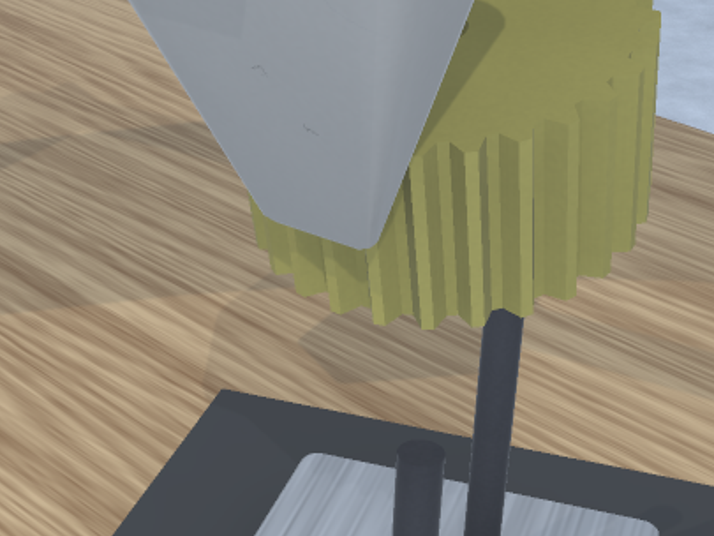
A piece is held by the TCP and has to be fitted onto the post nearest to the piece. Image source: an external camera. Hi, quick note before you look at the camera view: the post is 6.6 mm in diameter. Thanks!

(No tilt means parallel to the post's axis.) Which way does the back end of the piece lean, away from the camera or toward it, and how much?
Toward the camera, 13 degrees.
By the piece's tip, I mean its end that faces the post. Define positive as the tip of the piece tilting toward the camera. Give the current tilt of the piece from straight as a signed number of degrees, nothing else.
-13
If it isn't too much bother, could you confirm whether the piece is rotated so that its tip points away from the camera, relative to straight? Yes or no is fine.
Yes
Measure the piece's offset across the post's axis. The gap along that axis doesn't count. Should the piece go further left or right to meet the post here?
left
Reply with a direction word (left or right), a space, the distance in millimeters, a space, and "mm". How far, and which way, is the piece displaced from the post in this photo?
right 1.0 mm
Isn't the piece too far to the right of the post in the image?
Yes
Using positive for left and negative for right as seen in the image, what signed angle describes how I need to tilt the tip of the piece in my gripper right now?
6°
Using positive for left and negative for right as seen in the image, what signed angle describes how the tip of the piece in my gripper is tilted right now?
-6°
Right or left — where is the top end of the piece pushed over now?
It is pushed over to the left.
